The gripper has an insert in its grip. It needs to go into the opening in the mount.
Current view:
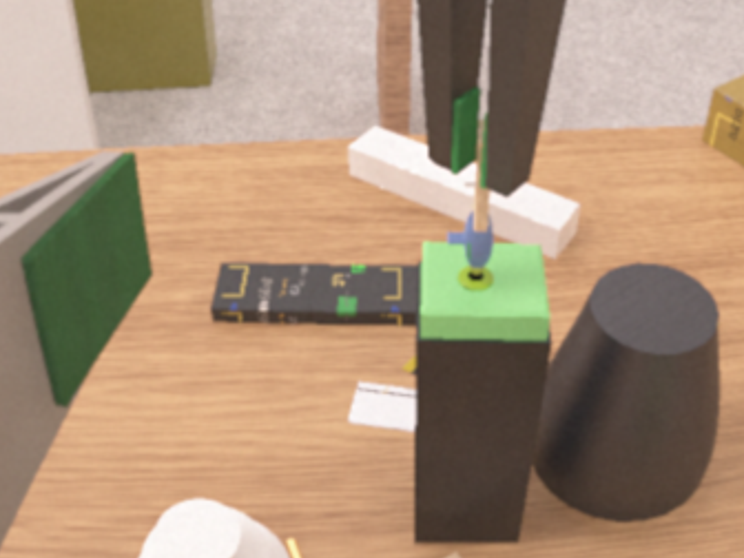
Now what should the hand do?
It's lined up and straight, so push it straight in.

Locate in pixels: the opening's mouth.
[475, 275]

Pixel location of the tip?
[476, 272]

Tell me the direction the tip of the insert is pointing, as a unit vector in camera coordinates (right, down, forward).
[-0.06, 0.81, 0.58]

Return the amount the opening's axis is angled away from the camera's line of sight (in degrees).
48

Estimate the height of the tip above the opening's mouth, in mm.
1

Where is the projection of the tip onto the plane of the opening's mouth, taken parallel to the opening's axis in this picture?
[475, 275]

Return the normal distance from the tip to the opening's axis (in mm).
0
